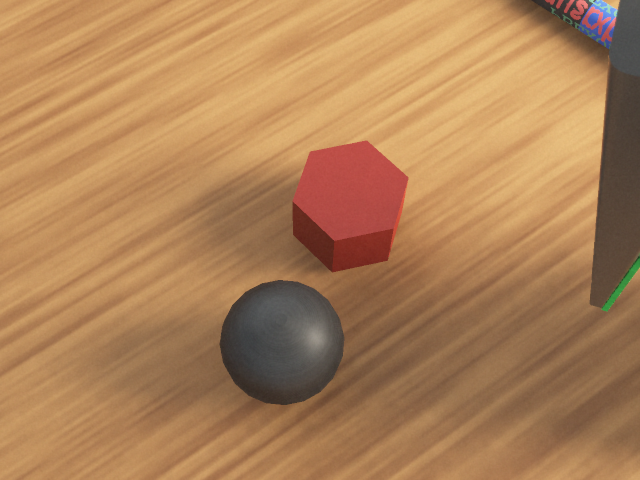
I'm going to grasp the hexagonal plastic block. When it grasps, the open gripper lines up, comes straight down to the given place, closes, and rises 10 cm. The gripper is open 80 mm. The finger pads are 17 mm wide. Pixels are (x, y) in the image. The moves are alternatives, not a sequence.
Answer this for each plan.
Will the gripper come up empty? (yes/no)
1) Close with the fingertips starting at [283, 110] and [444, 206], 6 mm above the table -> yes
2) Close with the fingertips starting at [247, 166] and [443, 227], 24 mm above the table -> no
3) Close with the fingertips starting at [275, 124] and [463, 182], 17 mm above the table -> yes
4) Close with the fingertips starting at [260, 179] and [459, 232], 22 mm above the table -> no
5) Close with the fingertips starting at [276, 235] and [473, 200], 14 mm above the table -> no
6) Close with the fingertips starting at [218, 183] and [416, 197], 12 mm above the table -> no
